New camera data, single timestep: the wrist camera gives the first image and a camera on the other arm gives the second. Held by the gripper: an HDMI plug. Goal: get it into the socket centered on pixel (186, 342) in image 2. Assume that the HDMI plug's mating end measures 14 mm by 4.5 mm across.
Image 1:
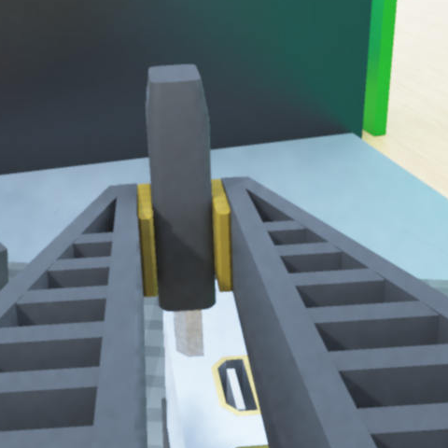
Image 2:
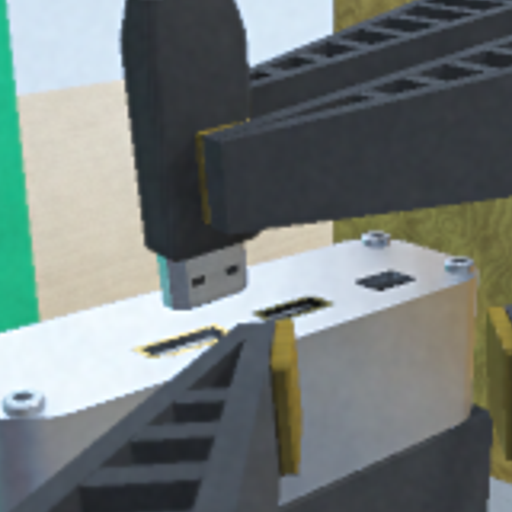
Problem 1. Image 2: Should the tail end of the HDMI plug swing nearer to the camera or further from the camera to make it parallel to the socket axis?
further
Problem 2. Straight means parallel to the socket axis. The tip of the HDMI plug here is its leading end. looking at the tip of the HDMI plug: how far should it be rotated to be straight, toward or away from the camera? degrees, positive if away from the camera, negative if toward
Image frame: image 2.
-4°
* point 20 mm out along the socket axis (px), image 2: (180, 223)
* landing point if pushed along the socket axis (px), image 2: (212, 357)
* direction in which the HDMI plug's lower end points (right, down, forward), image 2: [0.04, 0.91, 0.42]
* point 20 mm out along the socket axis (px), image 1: (236, 285)
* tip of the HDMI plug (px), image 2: (209, 297)
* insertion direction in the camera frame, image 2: [-0.01, 0.93, 0.36]
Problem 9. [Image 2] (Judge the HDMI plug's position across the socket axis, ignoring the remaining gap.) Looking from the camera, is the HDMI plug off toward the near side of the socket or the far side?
Near side
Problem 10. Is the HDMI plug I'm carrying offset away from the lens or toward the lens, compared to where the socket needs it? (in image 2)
It's offset toward the lens.
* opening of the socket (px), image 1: (235, 384)
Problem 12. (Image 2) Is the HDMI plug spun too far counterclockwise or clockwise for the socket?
Clockwise
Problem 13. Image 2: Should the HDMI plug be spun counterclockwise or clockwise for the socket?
Counterclockwise
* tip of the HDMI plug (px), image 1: (187, 336)
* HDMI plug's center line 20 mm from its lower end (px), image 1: (182, 228)
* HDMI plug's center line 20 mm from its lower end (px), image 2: (197, 171)
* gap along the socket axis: 10 mm
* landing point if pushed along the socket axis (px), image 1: (188, 385)
